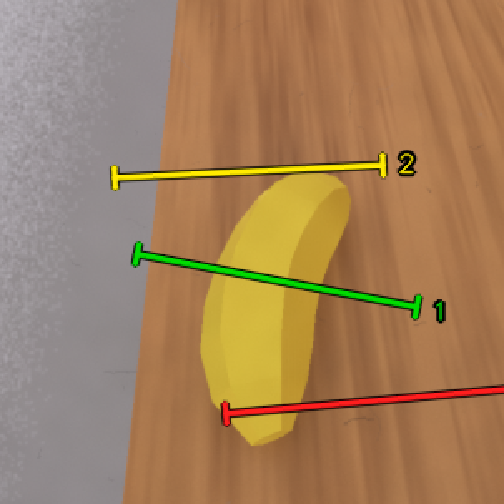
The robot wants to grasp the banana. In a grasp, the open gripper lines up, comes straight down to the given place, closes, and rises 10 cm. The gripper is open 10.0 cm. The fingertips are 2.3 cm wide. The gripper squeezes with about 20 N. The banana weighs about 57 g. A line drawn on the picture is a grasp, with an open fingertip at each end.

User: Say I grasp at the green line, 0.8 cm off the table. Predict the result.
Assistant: It's held firmly, and lifts cleanly.
